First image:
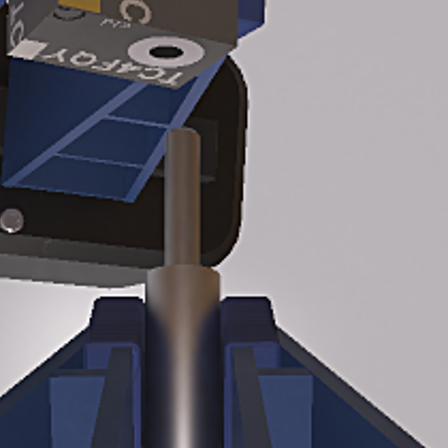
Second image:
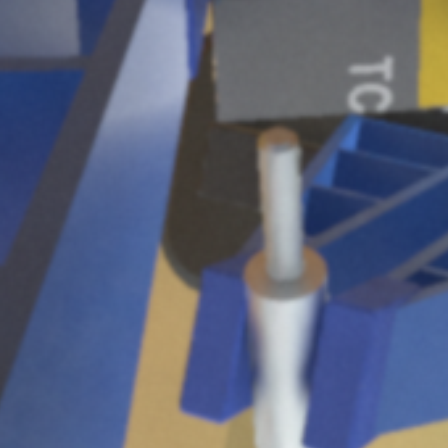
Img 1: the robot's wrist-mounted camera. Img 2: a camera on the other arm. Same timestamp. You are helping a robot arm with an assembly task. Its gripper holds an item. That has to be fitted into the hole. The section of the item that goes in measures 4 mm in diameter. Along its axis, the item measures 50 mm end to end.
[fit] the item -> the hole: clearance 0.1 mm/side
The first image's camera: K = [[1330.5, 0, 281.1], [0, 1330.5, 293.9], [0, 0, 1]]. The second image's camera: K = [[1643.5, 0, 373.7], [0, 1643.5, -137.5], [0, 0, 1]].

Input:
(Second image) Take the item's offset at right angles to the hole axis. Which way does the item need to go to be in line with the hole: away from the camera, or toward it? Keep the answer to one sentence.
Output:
It needs to go toward the camera.
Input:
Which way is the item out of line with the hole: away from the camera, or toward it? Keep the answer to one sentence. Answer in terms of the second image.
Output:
It is out of line away from the camera.
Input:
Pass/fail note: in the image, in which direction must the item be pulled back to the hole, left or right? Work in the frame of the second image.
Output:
Right
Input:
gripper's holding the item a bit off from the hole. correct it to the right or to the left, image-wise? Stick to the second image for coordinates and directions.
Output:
to the right
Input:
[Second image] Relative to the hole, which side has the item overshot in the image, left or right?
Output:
Left
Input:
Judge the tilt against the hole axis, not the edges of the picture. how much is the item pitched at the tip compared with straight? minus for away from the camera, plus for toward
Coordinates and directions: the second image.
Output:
+3°
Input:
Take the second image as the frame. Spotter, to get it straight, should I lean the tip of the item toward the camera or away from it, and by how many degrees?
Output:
Away from the camera, 3°
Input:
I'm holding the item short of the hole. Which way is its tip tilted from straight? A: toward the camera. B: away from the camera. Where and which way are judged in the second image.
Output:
A
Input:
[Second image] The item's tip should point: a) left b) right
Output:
b
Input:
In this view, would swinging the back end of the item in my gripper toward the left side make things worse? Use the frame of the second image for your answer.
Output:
No
